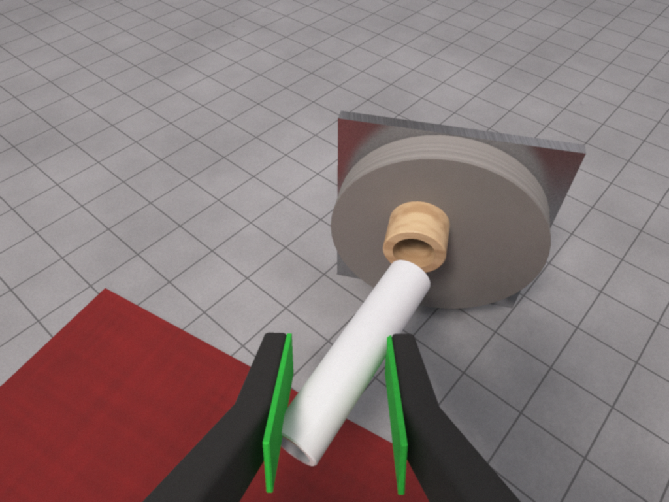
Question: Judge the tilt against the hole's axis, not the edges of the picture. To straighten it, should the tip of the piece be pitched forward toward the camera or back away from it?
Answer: The tip should be pitched back away from the camera.
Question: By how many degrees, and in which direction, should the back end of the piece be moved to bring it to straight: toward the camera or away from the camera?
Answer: 1.6°, toward the camera
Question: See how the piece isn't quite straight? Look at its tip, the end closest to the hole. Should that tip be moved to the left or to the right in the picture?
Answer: Left
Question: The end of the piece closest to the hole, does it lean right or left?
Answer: It leans right.
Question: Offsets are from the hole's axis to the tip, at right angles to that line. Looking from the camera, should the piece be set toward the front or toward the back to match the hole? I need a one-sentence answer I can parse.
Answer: It should be set toward the back.
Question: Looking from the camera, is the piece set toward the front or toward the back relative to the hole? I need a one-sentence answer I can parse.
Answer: It is set toward the front.
